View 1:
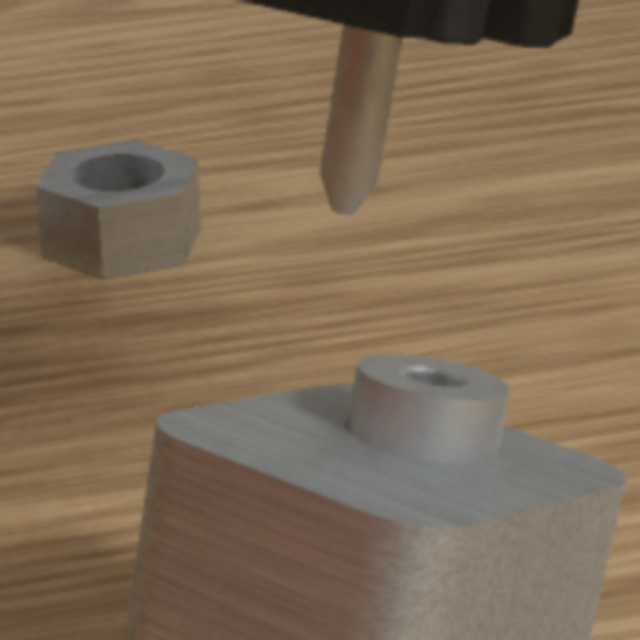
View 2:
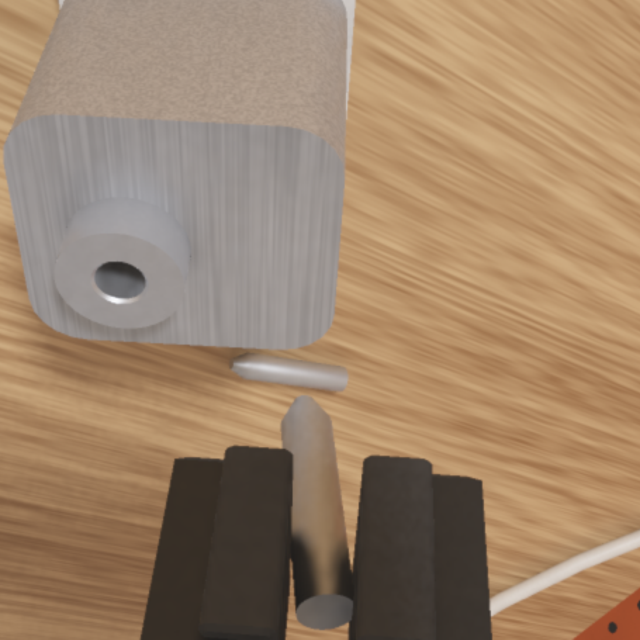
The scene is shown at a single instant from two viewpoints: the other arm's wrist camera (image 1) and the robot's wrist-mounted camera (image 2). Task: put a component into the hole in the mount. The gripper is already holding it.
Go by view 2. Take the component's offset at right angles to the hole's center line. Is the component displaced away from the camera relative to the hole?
No
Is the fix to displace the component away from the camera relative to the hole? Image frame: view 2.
Yes
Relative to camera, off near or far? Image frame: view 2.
Near
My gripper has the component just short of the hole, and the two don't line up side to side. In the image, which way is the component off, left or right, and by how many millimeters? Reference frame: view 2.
Right, 25.1 mm
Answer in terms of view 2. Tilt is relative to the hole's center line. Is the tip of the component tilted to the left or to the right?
The tip is tilted to the left.
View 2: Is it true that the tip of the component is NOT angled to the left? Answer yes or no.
no
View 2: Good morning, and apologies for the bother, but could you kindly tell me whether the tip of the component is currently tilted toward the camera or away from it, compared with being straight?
Away
